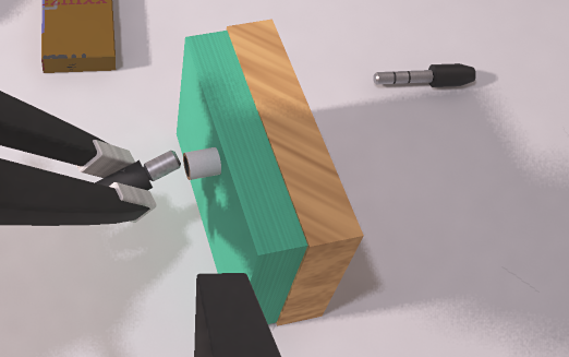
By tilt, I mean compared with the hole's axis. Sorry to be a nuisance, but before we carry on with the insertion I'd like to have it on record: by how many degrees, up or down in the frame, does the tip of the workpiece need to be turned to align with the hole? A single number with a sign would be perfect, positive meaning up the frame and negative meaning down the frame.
-17°

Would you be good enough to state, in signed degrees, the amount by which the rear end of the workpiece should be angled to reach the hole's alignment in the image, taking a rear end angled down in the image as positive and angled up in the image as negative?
-17°

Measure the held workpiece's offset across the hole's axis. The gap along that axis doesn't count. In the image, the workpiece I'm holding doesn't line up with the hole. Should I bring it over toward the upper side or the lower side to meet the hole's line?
lower

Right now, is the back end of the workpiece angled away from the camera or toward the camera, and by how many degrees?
Away from the camera, 7 degrees
